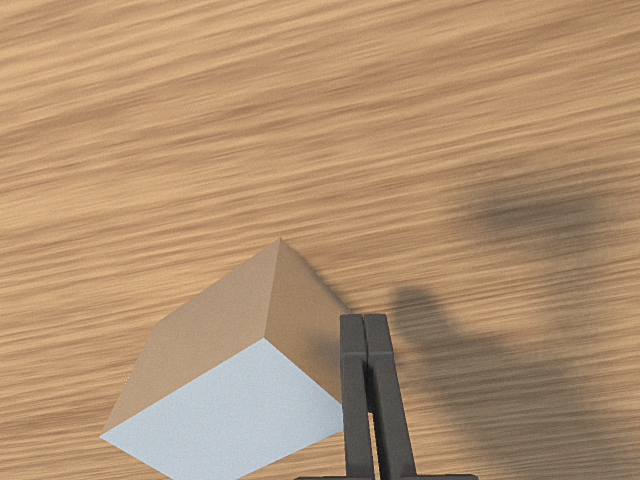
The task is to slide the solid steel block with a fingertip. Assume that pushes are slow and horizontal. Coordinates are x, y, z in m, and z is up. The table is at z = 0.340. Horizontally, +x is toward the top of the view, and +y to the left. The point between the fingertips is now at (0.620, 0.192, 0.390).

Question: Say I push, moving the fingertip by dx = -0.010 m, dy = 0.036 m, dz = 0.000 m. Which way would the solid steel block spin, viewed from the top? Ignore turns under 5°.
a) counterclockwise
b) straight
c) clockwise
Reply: a
